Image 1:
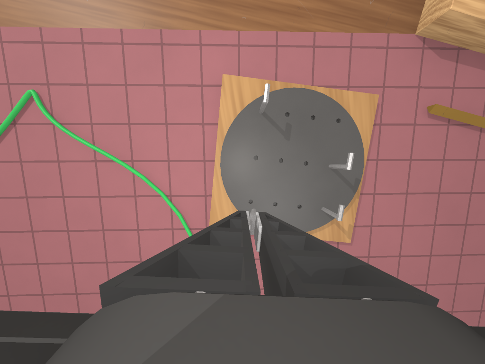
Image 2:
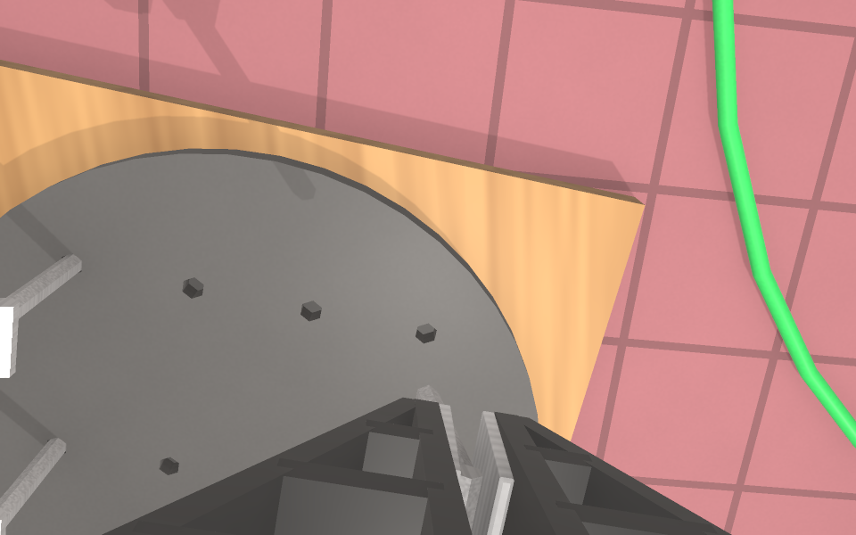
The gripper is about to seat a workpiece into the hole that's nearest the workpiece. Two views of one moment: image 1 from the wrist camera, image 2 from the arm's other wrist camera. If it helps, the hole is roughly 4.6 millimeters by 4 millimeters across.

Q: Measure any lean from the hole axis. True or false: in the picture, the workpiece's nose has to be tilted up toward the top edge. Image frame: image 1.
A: False

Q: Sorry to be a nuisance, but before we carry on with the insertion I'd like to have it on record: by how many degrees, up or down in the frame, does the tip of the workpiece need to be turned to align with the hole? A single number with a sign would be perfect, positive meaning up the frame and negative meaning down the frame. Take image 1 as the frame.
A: -6°

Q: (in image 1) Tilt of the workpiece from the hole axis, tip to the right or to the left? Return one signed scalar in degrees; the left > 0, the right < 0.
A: -7

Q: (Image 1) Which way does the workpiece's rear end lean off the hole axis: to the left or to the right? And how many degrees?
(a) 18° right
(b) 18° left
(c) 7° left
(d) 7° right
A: c

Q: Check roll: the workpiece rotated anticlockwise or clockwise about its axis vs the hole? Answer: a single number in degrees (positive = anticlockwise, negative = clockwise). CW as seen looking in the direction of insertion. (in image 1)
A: 2
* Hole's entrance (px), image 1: [250, 201]
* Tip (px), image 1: [253, 210]
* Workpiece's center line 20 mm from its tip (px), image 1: [252, 222]
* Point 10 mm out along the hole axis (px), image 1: [251, 204]
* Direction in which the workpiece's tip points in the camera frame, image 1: [0.10, -0.22, 0.97]
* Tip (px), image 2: [426, 395]
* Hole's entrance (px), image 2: [426, 333]
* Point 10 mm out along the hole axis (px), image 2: [427, 353]
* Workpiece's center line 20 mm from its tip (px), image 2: [448, 447]
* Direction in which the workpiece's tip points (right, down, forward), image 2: [-0.16, -0.23, 0.96]
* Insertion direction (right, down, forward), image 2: [-0.02, -0.32, 0.95]
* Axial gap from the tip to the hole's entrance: 28.1 mm
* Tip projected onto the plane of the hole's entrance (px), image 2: [423, 331]
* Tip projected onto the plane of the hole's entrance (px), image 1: [251, 202]
